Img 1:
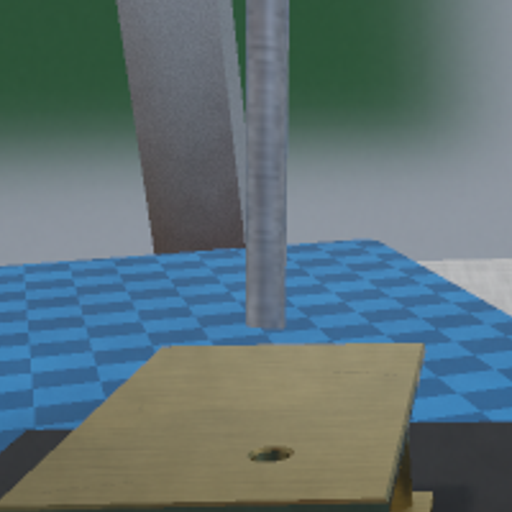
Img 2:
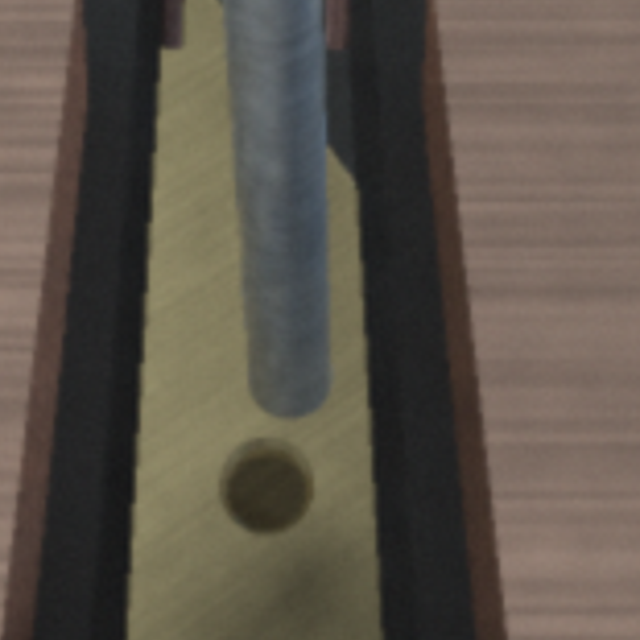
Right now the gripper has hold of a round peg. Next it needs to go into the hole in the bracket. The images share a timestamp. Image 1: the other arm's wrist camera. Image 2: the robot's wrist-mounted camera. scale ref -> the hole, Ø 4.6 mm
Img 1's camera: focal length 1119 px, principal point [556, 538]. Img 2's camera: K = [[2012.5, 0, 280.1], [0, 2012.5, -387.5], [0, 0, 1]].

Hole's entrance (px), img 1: [270, 454]
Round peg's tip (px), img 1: [265, 326]
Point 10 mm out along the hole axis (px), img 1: [261, 371]
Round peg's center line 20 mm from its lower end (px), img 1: [266, 138]
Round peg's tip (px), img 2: [290, 380]
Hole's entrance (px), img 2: [266, 485]
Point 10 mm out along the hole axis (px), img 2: [264, 420]
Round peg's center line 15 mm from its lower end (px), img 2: [281, 202]
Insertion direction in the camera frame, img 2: [0.01, 0.67, 0.74]
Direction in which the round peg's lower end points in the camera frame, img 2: [0.03, 0.79, 0.61]
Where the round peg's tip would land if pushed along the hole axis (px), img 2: [291, 484]
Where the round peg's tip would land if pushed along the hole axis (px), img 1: [279, 456]
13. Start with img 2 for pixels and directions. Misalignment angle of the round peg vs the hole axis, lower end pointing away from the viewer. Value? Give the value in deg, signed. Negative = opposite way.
-11
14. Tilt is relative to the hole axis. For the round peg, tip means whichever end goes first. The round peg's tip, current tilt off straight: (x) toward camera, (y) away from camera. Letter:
x
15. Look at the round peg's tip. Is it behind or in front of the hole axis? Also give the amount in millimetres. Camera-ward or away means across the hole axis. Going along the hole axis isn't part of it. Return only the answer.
0.0 mm
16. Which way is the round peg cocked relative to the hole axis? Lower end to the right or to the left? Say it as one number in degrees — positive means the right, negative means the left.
+1
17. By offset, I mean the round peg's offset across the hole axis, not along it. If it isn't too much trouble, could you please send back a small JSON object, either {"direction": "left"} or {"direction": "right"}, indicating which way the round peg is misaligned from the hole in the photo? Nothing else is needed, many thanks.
{"direction": "right"}
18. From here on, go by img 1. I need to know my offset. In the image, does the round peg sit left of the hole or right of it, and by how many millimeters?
Right of it, 1.0 mm
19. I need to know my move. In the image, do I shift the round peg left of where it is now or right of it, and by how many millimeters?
Left of it, 1.0 mm
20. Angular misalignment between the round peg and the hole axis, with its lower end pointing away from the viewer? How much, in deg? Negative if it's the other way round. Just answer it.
-8
